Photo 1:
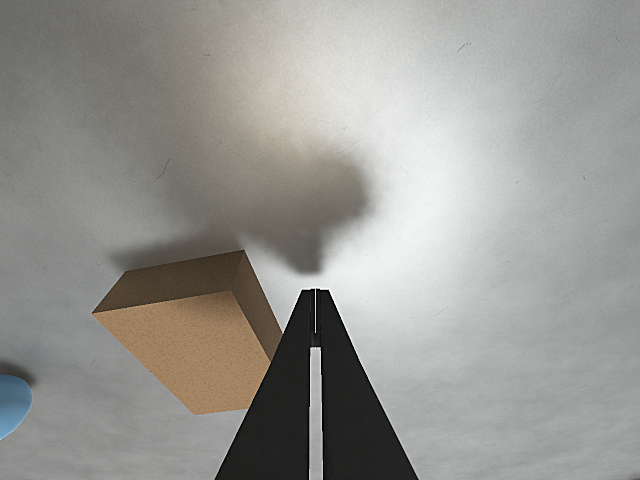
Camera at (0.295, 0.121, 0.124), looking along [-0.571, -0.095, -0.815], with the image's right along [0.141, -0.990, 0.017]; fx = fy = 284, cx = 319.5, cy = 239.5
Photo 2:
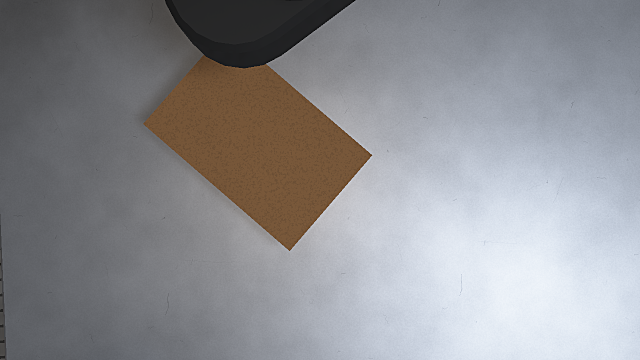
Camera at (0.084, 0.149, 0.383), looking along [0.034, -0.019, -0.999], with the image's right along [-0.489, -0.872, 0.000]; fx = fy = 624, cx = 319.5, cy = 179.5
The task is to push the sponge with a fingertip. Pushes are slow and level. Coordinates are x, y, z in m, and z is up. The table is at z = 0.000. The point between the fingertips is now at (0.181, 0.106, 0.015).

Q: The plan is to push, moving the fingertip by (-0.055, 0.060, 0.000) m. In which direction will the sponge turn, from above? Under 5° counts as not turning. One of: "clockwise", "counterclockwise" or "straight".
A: straight

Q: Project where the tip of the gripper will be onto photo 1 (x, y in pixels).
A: (209, 348)

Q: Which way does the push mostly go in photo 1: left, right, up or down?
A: left

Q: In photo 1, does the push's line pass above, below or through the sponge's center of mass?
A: Through it

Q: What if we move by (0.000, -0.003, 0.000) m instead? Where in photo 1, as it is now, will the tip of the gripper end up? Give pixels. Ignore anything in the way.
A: (320, 296)

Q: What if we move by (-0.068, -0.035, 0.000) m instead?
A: (353, 368)
